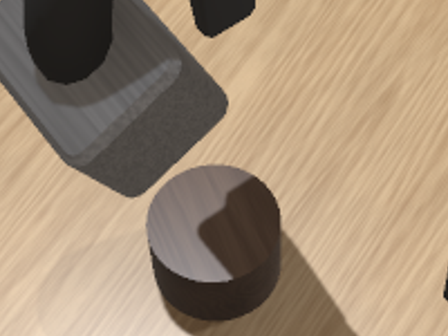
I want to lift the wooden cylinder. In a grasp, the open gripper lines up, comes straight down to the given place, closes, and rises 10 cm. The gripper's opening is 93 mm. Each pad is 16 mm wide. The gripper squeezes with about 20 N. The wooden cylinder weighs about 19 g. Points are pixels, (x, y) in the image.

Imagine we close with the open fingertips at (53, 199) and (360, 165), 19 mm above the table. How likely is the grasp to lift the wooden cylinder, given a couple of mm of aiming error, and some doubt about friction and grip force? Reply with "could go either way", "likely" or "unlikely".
could go either way
